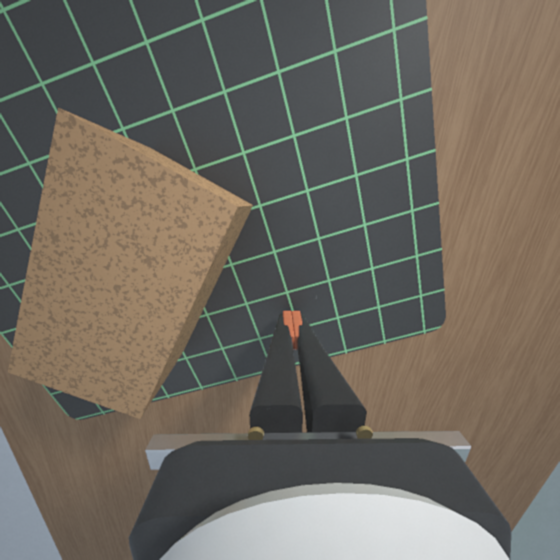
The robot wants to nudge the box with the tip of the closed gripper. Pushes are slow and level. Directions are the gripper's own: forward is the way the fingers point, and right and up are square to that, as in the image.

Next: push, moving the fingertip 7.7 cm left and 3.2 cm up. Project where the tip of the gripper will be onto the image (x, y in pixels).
(180, 275)

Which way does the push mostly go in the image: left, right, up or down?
left

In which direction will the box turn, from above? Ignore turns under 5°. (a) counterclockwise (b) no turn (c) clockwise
b
